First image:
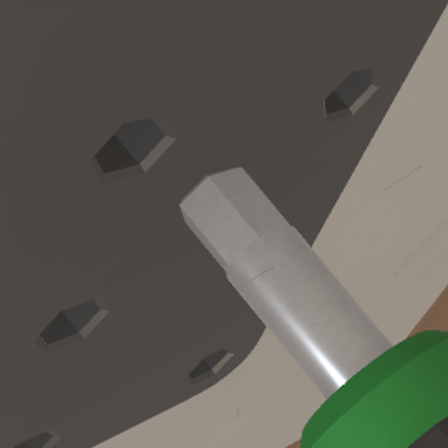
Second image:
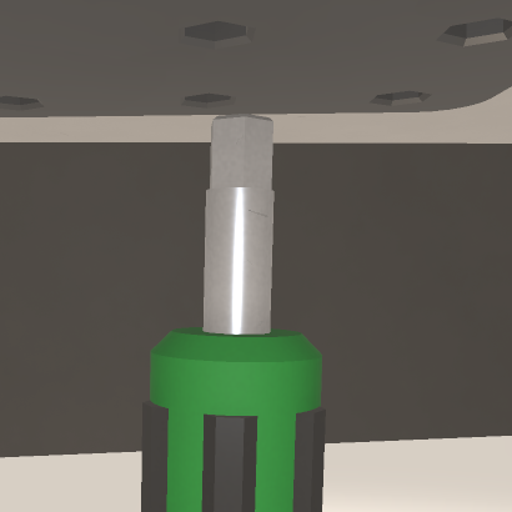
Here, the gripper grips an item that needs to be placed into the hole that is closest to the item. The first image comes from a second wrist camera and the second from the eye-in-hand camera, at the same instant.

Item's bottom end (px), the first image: (210, 191)
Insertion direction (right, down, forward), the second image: [-0.02, -1.00, -0.09]
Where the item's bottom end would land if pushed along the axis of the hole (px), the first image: (153, 126)
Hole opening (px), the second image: (216, 36)
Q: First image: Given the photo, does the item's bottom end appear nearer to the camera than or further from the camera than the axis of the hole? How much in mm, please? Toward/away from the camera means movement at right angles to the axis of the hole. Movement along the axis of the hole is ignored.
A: Nearer, 1.7 mm
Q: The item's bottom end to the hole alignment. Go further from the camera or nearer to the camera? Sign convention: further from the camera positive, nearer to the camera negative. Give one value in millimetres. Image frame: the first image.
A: 1.7
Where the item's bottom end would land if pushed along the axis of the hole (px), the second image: (240, 39)
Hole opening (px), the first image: (134, 149)
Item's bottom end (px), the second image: (241, 119)
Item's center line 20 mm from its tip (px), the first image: (314, 317)
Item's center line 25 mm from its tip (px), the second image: (237, 296)
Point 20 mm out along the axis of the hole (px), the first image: (237, 268)
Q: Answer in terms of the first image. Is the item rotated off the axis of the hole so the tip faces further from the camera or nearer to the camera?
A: Nearer
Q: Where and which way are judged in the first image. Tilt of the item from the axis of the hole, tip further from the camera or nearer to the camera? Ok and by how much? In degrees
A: Nearer, 2°
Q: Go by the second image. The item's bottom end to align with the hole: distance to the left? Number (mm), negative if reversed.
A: 3.4
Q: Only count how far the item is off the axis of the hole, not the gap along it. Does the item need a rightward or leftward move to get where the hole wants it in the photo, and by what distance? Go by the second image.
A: Leftward, 3.4 mm
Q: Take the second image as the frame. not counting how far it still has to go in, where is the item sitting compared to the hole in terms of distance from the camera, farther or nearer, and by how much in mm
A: farther, 1.8 mm
